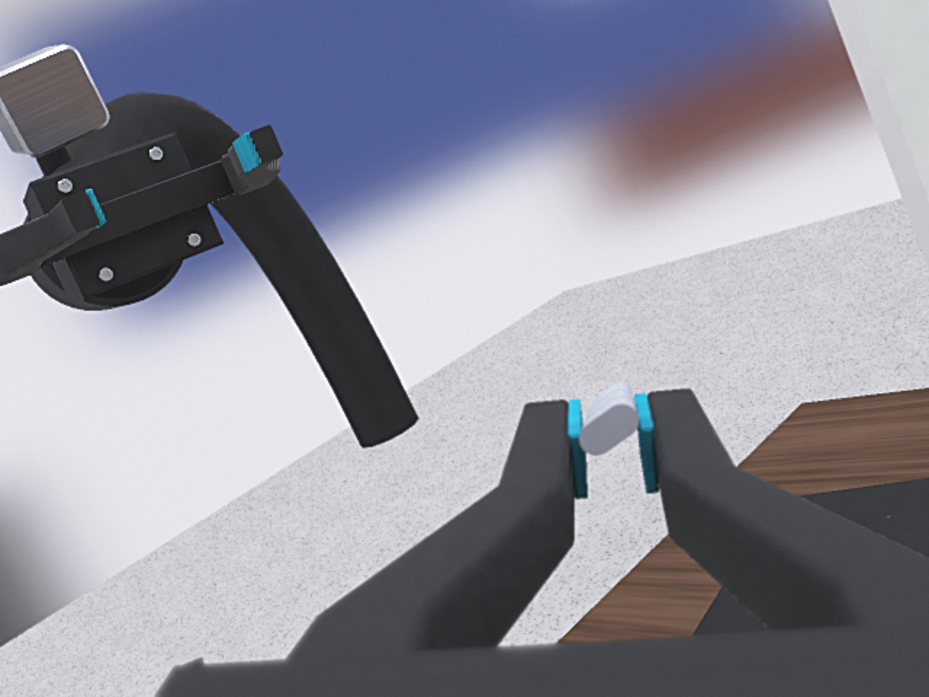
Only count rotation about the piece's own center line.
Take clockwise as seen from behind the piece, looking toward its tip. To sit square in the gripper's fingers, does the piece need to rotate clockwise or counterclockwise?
Clockwise
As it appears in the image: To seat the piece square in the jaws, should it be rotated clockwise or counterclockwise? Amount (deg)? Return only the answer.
Clockwise, 30°
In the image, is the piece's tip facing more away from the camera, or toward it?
Away
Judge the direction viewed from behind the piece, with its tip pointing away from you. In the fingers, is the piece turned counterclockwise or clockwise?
Counterclockwise
